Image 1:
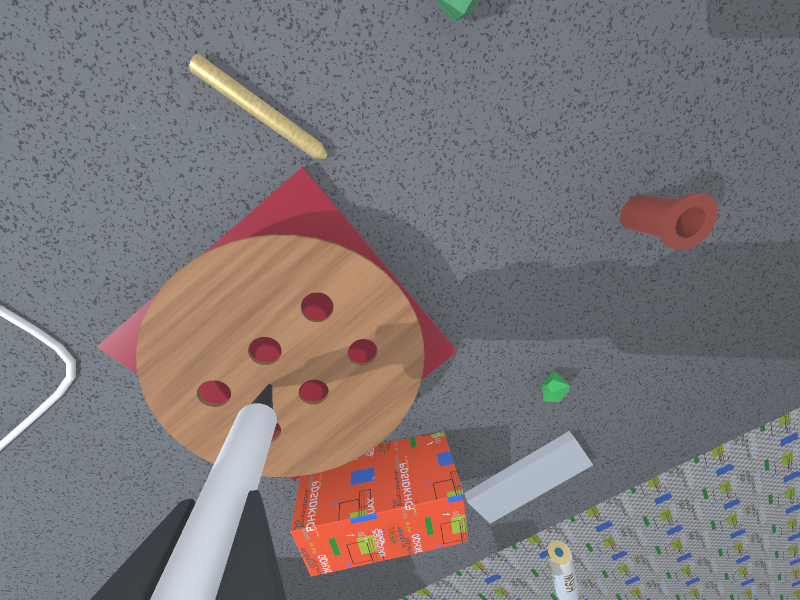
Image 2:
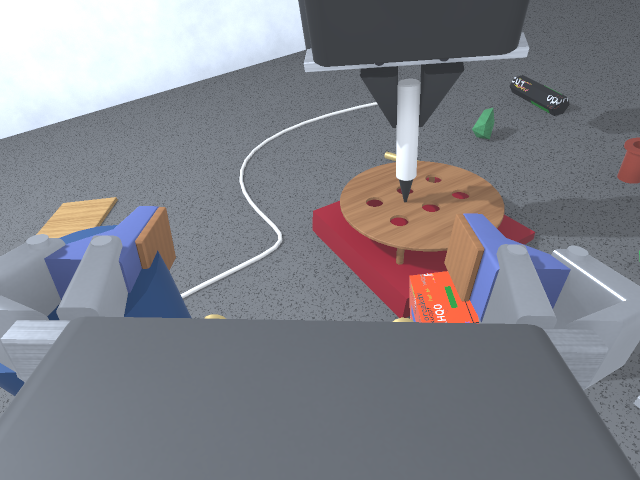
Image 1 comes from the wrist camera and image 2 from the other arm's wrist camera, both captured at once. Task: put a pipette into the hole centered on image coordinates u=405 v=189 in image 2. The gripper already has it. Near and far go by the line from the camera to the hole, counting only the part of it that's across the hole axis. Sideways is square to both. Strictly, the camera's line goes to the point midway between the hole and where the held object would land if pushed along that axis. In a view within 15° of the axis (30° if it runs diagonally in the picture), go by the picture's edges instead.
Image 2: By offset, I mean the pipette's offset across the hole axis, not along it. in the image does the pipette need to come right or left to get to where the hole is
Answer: left
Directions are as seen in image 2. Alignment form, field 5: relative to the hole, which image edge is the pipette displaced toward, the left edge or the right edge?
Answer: Right edge
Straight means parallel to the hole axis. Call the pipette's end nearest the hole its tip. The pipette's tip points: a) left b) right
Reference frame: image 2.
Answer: b
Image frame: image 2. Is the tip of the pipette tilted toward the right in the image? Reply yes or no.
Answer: yes
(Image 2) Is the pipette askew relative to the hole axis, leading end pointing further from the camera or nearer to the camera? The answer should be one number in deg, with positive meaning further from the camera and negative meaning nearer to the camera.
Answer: -1
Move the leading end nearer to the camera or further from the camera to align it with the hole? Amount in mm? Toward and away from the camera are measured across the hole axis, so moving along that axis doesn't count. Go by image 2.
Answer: 16.9 mm further
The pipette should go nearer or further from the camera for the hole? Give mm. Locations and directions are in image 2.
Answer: Further, 16.9 mm.
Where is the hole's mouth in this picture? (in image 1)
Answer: [265, 351]
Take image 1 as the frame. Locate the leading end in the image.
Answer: [269, 386]
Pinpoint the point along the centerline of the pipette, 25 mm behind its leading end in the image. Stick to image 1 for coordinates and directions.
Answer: [254, 425]
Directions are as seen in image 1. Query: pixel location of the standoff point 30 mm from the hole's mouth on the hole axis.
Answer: [248, 394]
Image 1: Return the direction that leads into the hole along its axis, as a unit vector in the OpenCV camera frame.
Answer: [-0.19, -0.33, 0.92]
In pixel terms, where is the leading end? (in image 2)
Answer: [405, 201]
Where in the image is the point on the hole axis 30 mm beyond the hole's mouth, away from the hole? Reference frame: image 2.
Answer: [407, 154]
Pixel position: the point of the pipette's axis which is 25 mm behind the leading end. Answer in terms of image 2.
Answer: [406, 171]
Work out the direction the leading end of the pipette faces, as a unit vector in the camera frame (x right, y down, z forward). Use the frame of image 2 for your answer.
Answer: [0.10, 0.79, 0.60]
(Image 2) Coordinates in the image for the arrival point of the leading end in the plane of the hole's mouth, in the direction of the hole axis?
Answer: [405, 201]
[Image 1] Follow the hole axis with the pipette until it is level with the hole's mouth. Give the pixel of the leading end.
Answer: [269, 386]
